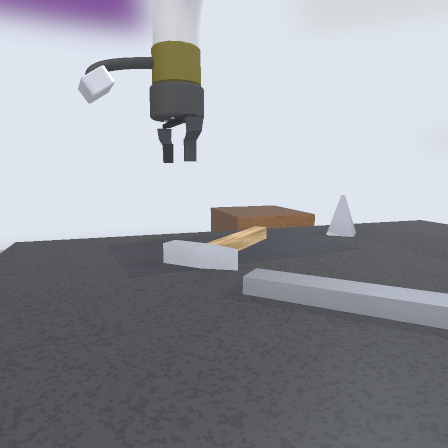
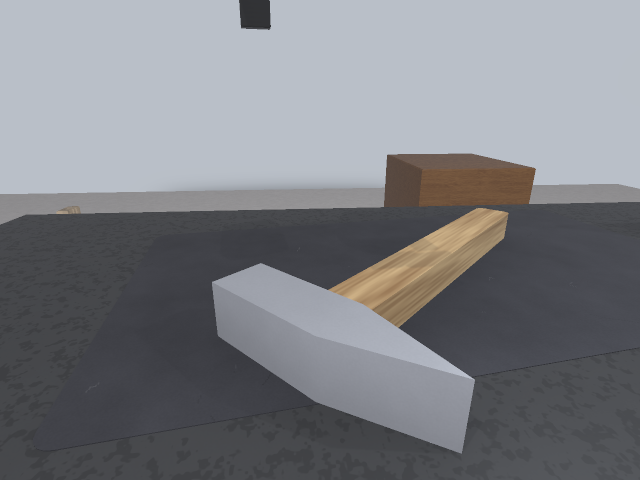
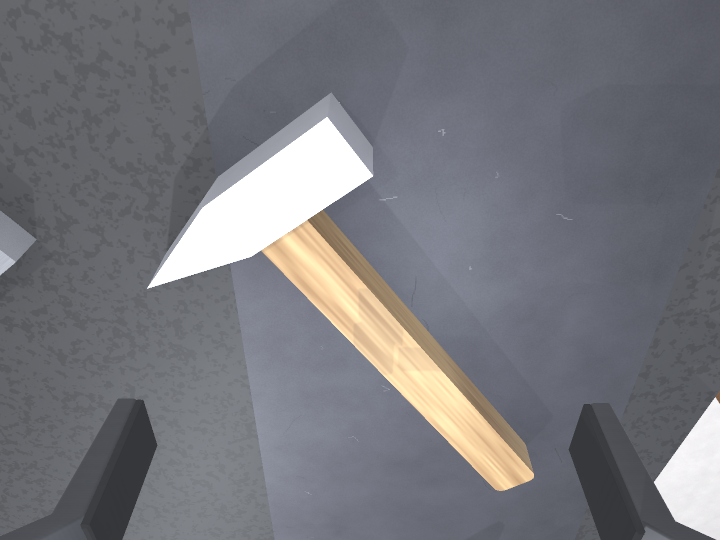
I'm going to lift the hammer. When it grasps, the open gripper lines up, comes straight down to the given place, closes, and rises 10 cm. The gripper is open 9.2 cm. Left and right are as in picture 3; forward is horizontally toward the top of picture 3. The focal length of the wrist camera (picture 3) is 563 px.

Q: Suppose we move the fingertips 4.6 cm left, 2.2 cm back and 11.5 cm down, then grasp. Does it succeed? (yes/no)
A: yes

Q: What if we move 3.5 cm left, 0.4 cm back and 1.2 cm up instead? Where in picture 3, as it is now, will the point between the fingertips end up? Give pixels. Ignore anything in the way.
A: (189, 482)

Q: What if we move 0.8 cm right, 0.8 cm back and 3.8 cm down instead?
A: (390, 338)

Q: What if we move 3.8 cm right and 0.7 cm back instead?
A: (534, 447)

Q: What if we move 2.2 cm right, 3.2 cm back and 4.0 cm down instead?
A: (433, 391)

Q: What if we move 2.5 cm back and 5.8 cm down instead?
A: (363, 334)
